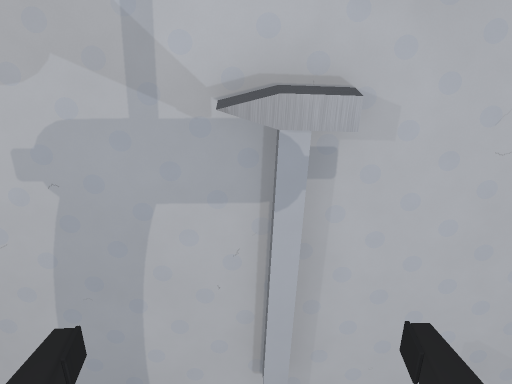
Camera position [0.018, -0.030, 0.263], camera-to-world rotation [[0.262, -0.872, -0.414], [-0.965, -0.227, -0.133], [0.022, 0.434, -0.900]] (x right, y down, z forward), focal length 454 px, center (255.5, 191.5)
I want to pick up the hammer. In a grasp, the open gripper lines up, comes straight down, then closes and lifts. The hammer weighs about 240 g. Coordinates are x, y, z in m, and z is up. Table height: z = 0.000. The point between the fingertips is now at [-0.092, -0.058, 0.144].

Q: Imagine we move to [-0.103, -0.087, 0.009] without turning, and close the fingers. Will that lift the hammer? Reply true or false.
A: true

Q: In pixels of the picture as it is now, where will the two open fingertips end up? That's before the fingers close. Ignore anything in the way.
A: [198, 206] and [371, 204]

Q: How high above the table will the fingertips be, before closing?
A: 0.009 m

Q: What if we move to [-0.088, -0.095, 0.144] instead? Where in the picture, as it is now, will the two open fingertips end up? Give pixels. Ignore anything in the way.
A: [192, 350] and [502, 346]
